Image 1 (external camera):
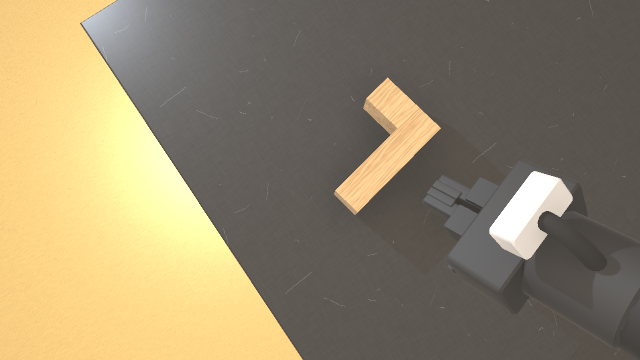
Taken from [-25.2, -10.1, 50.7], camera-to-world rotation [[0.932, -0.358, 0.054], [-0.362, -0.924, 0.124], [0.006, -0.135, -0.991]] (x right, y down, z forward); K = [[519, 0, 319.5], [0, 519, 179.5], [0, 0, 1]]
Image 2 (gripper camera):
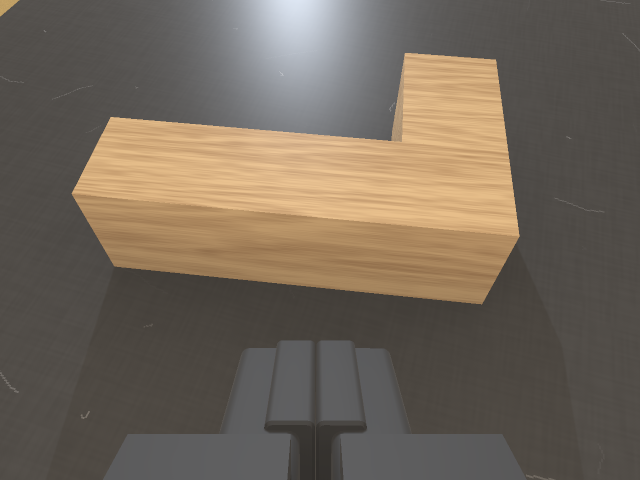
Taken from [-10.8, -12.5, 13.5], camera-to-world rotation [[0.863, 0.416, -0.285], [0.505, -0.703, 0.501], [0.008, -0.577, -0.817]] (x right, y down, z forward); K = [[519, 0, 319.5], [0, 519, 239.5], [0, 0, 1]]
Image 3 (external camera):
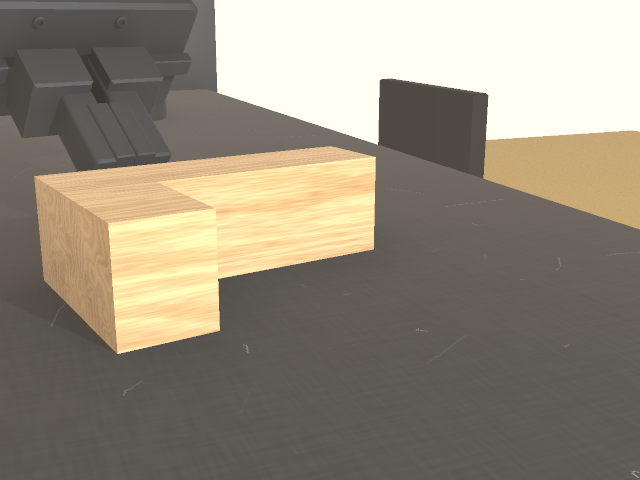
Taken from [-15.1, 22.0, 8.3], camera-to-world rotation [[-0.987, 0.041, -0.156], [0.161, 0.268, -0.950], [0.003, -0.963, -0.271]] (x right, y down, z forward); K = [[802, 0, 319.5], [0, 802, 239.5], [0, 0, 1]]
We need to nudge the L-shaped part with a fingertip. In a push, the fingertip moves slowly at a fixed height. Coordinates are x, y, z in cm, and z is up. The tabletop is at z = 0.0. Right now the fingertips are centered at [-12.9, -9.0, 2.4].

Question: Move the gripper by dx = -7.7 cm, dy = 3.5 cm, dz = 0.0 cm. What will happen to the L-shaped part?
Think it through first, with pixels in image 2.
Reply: The push goes from [315, 382] to [150, 153].
In image 2, it goes mostly up.
The center of mass is at [340, 191]. Projected to the push's height, it's at [341, 175].
The push's line passes left of the center of mass.
Pushing up, left of the center of mass, turns it clockwise.
Answer: It slides, and turns clockwise by about 25° (seen from above).

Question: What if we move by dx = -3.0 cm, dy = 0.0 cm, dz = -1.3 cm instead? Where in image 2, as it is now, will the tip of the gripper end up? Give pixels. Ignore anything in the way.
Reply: [215, 342]

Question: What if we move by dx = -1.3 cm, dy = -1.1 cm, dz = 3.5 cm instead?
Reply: [211, 326]

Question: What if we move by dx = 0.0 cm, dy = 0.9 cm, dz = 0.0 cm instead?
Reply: [336, 347]
